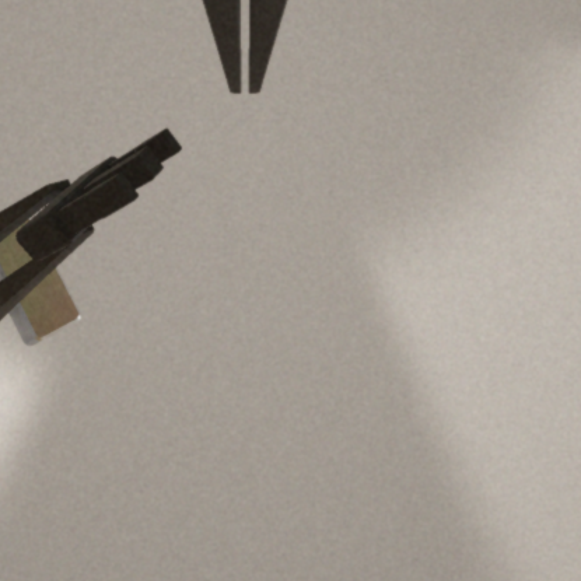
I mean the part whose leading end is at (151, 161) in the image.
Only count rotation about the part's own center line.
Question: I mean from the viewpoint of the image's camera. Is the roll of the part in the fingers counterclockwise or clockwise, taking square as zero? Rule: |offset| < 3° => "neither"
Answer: Counterclockwise
